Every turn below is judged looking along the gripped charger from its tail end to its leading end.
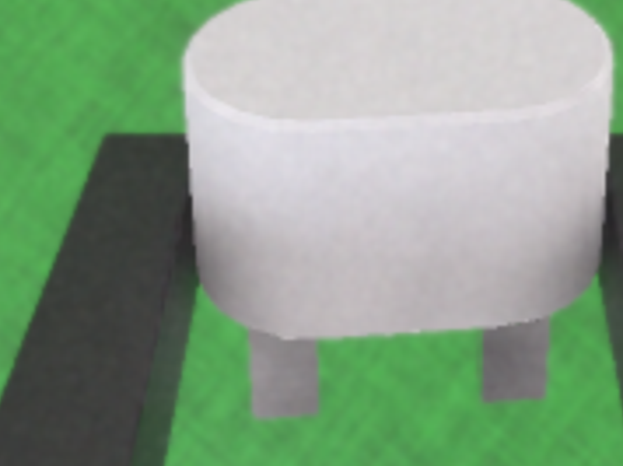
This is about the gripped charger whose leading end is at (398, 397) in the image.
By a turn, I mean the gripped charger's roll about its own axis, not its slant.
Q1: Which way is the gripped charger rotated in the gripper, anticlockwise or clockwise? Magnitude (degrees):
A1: 6° anticlockwise
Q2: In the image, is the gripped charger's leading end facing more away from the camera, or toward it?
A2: Away
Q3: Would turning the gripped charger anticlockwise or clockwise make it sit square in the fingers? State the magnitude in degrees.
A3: 6° clockwise
